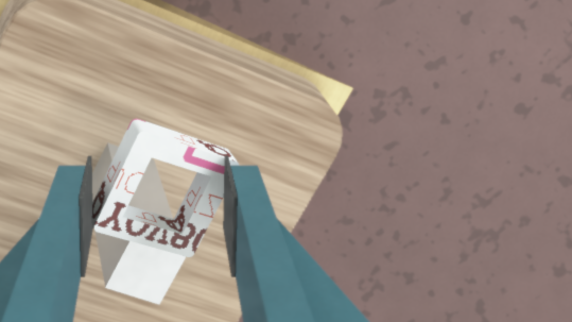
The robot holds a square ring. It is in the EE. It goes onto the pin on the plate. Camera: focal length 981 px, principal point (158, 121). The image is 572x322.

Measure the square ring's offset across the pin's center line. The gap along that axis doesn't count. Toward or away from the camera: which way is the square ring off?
Toward the camera
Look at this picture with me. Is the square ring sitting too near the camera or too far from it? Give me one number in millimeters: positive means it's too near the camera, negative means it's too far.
+21 mm
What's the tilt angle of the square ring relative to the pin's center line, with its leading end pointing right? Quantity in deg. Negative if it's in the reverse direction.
-6
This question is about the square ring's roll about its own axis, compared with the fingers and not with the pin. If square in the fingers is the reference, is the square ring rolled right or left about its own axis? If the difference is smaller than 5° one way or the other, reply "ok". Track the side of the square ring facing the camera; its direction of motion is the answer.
right
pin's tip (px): (145, 272)
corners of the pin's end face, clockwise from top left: (131, 238), (185, 257), (159, 304), (105, 287)
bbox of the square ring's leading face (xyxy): [85, 116, 230, 242]
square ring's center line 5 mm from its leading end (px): (166, 194)
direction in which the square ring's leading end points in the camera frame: [-0.26, -0.41, 0.88]
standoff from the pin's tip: 4 mm
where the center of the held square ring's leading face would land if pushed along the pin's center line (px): (155, 172)
